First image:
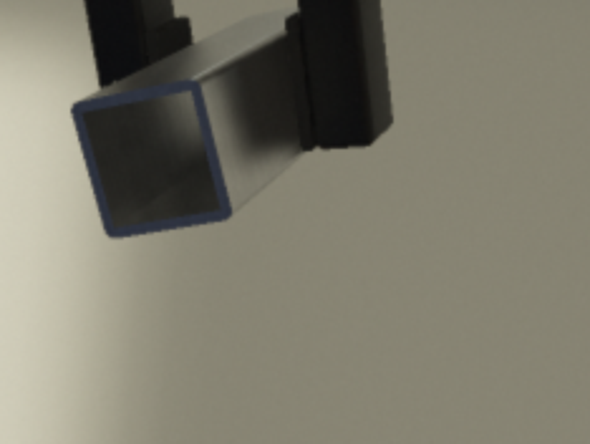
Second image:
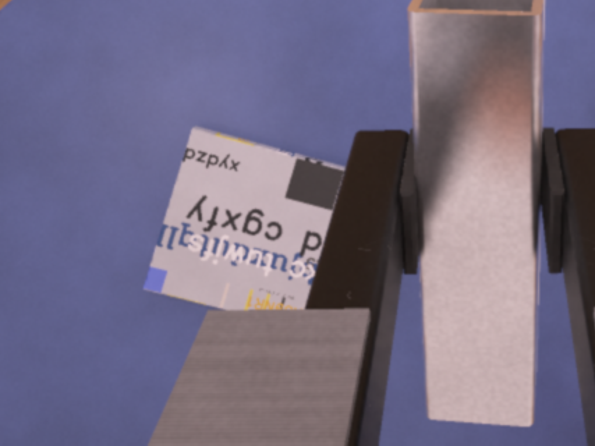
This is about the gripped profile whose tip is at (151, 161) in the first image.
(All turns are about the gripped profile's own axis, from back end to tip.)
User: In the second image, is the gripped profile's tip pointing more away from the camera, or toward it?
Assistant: away
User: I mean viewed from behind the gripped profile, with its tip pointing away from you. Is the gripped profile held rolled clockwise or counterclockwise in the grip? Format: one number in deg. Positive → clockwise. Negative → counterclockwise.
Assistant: 6
